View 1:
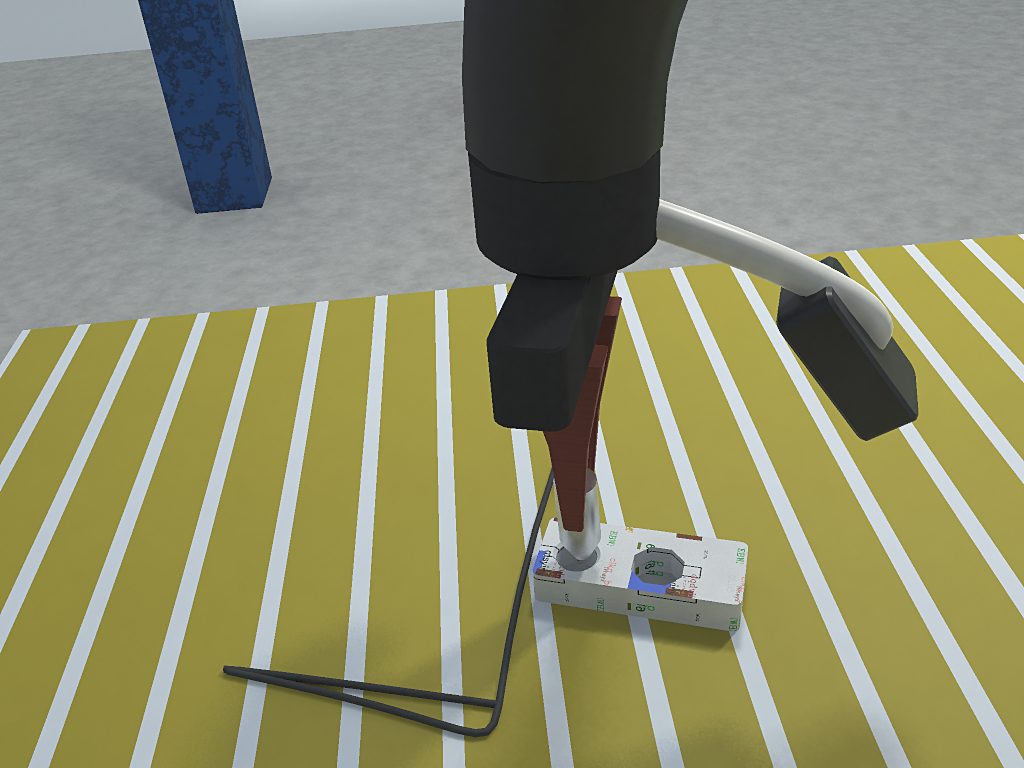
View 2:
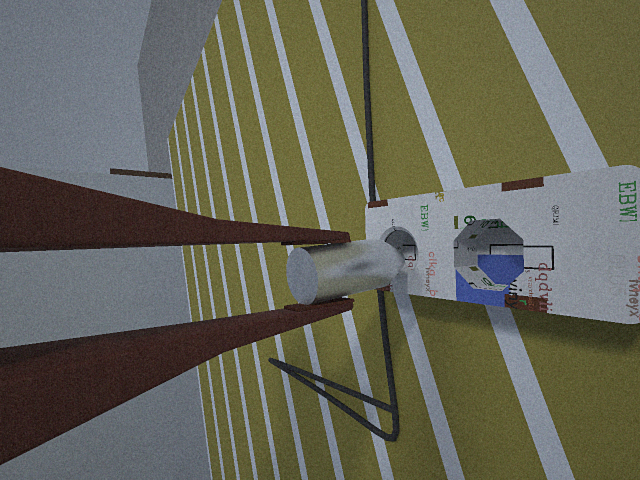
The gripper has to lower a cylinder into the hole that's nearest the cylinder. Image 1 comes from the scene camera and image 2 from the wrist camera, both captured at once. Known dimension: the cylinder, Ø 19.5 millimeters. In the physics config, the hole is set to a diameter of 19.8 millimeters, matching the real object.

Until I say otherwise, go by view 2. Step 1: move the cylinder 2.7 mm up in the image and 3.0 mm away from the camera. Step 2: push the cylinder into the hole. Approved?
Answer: Not yet. Tilt the cylinder's tail end 3° up in the image, pivoting on its tip. Then make that move, and push it straight in.
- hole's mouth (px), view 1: (576, 554)
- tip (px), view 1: (581, 553)
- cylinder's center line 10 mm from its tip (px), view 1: (580, 538)
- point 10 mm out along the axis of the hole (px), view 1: (575, 538)
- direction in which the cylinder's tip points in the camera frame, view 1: [0.11, 0.79, 0.60]
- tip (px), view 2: (397, 259)
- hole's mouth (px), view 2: (396, 252)
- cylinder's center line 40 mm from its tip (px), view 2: (319, 273)
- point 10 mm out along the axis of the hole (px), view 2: (380, 254)
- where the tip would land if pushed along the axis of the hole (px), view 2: (402, 258)
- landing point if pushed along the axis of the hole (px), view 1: (582, 558)
